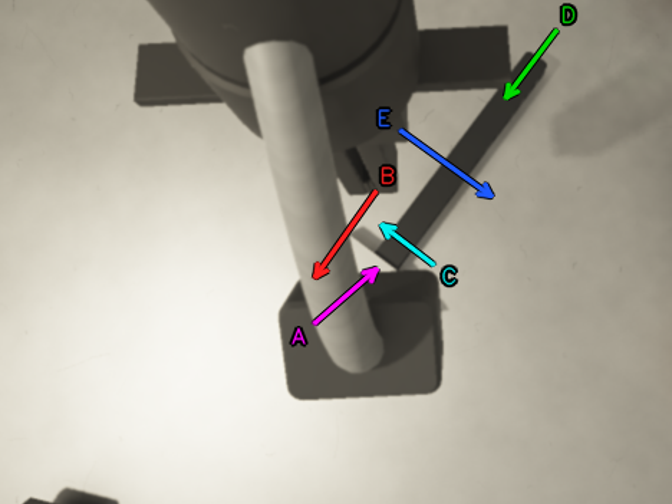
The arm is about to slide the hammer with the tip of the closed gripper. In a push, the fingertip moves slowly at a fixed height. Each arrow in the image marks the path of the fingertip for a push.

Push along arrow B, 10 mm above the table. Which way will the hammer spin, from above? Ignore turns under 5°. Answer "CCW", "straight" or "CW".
CCW
